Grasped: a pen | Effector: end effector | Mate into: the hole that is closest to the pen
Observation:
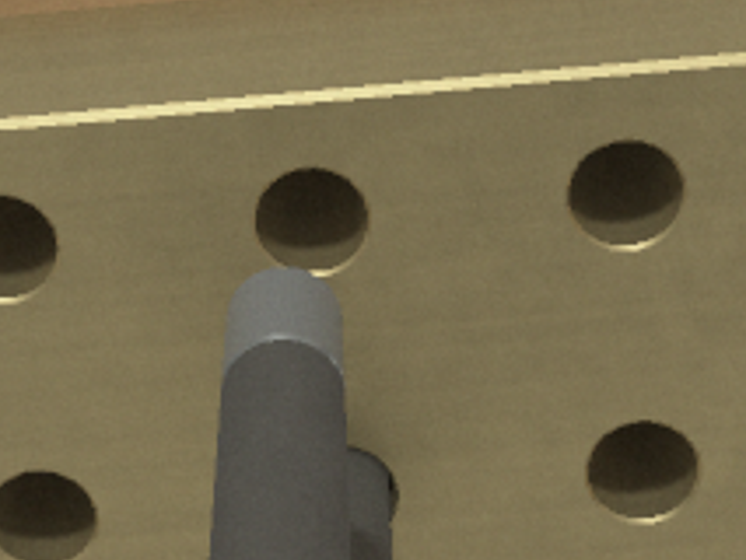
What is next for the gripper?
Tilt the pen's tail end 3.3 degrees away from the viewer, pivoting on its leading end. Shift the pen 1.9 mm to the right and 4.4 mm away from the viewer. Then guide it straight in.
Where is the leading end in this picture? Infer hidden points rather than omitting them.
(284, 315)
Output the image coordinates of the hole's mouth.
(311, 222)
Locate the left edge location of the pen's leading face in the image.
(240, 315)
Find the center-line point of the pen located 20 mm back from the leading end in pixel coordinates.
(282, 437)
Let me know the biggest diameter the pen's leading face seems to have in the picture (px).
88 px
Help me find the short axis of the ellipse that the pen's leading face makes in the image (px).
81 px
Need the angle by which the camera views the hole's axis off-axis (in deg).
24.2 degrees
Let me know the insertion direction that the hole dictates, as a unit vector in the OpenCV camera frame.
[0.02, -0.36, 0.93]
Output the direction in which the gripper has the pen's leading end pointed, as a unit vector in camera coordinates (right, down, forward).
[0.02, -0.31, 0.95]
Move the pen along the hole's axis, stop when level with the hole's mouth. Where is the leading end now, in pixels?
(288, 171)
